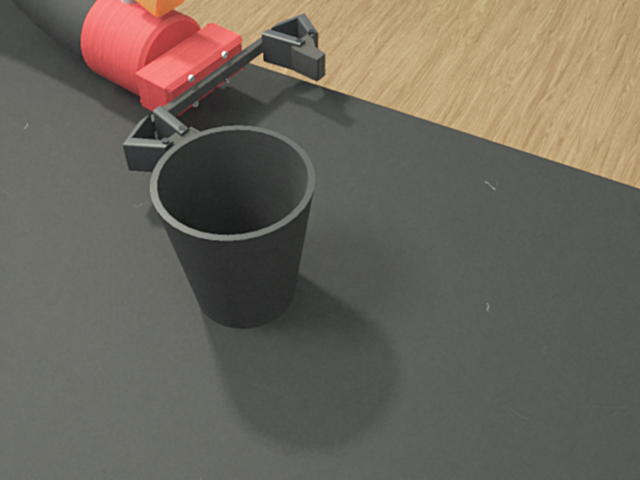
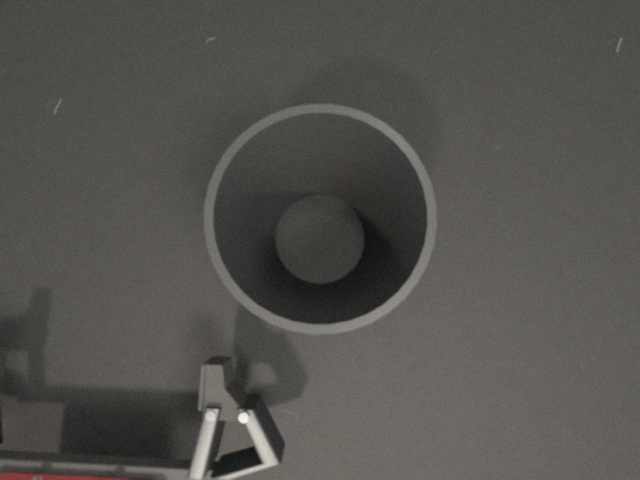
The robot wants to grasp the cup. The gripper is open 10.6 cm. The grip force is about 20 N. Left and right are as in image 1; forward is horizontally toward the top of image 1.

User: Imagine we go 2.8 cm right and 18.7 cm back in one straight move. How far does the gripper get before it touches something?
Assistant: About 4.5 cm
